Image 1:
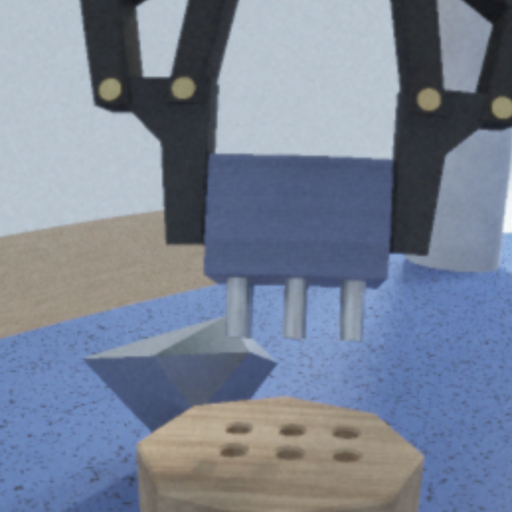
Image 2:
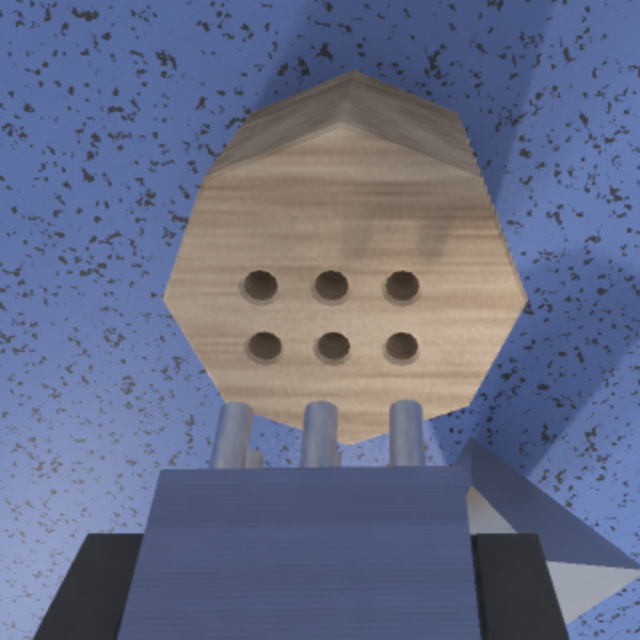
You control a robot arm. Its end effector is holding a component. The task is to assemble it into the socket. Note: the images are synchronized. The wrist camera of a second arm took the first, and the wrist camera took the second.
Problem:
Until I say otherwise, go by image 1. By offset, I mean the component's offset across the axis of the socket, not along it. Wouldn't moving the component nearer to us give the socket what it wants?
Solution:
Yes

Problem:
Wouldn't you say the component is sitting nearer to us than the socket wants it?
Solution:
No

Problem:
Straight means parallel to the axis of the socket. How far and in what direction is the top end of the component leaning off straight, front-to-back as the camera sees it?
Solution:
17.7° away from the camera

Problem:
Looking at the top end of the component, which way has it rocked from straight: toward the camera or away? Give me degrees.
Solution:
Away from the camera, 17.7°

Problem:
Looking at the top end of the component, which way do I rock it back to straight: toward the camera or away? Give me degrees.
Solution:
Toward the camera, 17.7°
